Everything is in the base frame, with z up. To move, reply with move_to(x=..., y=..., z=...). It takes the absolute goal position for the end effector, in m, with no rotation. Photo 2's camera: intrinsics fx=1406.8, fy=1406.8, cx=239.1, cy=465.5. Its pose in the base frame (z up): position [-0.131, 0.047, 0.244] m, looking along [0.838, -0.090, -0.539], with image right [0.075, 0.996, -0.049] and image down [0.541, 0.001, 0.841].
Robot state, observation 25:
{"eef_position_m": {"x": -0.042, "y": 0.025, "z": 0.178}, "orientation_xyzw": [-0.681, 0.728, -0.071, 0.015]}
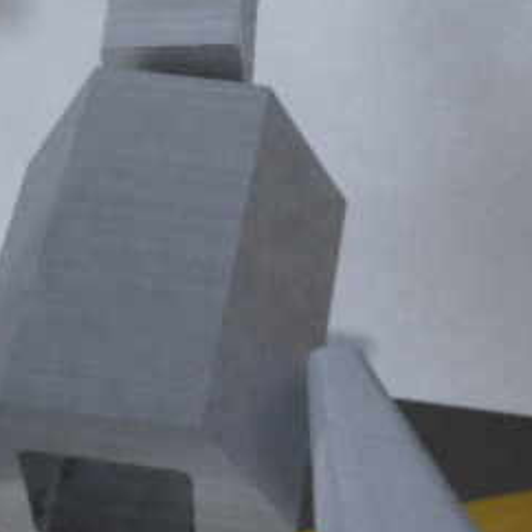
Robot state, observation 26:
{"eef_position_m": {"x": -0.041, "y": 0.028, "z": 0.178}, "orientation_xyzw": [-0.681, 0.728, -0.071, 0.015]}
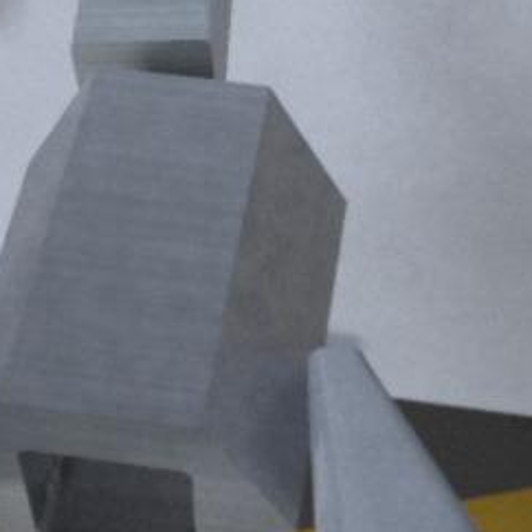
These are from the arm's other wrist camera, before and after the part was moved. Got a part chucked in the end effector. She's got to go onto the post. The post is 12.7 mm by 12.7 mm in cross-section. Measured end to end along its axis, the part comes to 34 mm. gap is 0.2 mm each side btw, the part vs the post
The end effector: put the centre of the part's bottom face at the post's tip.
move_to(x=-0.042, y=0.024, z=0.168)
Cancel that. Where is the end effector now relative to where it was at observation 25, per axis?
{"x": 0.001, "y": 0.003, "z": 0.000}
